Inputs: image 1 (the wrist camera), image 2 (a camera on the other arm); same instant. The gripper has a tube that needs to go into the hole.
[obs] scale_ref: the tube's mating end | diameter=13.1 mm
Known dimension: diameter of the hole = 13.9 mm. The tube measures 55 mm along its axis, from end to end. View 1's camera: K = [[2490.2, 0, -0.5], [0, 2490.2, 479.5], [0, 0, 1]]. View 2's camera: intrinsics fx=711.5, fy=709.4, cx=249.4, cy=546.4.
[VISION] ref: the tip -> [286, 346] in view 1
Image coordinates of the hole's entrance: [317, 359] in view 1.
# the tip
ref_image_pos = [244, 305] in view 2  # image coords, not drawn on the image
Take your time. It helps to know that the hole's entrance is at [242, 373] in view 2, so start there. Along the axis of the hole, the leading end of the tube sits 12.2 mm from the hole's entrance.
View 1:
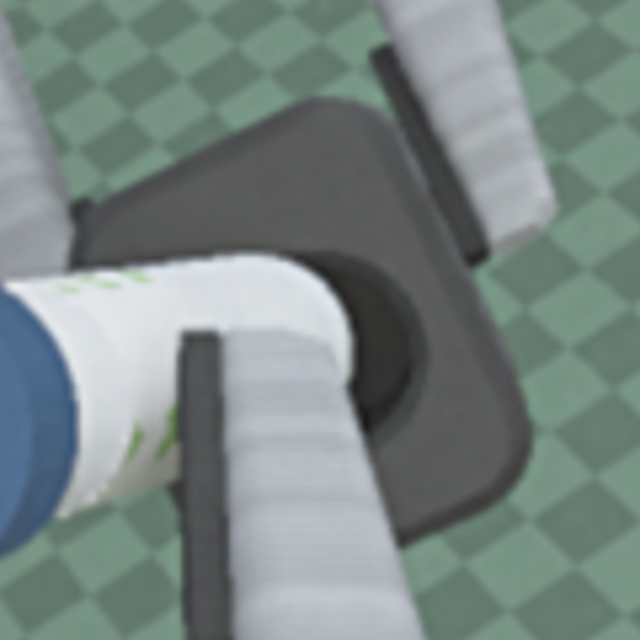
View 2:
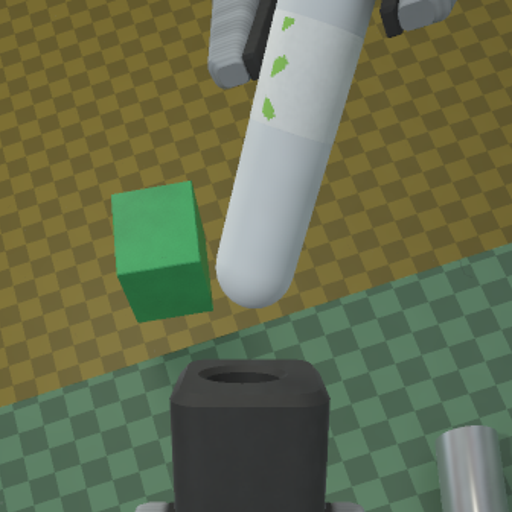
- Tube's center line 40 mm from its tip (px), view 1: [25, 402]
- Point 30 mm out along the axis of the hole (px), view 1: [293, 404]
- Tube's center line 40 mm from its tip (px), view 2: [319, 28]
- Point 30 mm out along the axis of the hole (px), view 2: [241, 189]
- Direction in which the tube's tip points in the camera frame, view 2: [-0.27, 0.80, 0.53]
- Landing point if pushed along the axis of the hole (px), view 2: [245, 376]
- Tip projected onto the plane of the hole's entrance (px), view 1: [297, 331]
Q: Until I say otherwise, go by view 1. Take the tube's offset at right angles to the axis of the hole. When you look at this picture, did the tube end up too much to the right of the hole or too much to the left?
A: left
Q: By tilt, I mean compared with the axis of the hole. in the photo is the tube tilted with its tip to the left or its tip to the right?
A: right
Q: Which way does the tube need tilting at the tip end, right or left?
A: Left
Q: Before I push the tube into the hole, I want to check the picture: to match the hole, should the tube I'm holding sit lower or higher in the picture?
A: lower
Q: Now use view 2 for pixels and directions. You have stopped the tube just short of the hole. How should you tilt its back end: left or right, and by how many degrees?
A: Left, 15°
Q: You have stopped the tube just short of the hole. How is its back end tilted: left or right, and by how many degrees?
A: Right, 15°
